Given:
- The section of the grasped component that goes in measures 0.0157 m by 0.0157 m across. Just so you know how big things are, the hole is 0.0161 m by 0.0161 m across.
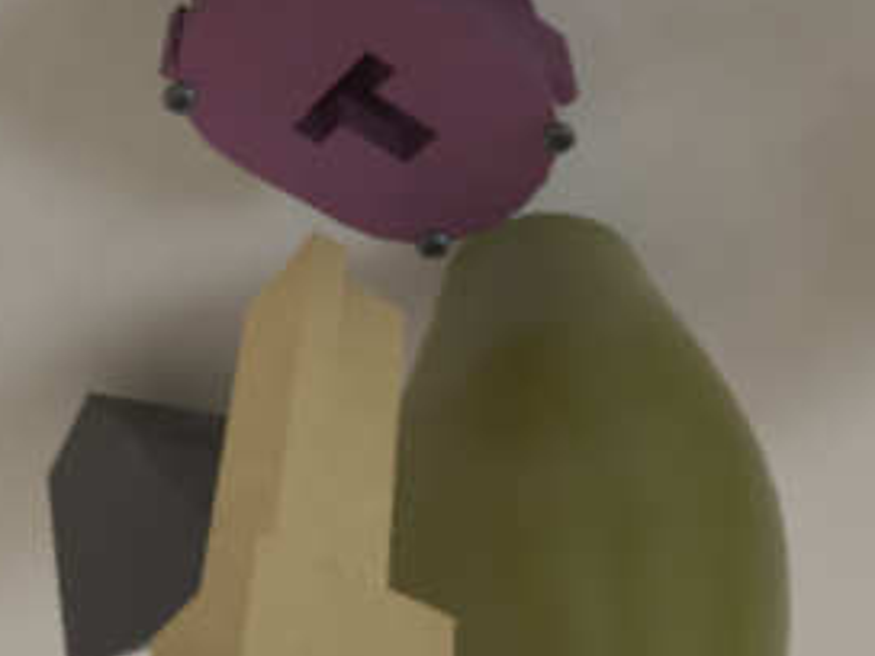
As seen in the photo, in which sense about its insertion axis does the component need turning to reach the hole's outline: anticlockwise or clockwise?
clockwise
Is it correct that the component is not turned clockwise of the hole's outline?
Yes
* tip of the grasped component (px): [335, 298]
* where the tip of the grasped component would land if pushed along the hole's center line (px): [335, 158]
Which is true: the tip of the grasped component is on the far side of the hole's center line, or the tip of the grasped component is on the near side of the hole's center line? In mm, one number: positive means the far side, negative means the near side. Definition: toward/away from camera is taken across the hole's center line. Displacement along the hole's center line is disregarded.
6.5
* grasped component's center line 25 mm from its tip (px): [318, 452]
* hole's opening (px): [376, 119]
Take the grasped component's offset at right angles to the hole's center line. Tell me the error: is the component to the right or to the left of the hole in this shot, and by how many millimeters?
To the left, 5.5 millimeters
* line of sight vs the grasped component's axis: 43°
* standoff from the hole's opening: 28.1 mm
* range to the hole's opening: 18.2 cm
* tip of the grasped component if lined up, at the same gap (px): [380, 258]
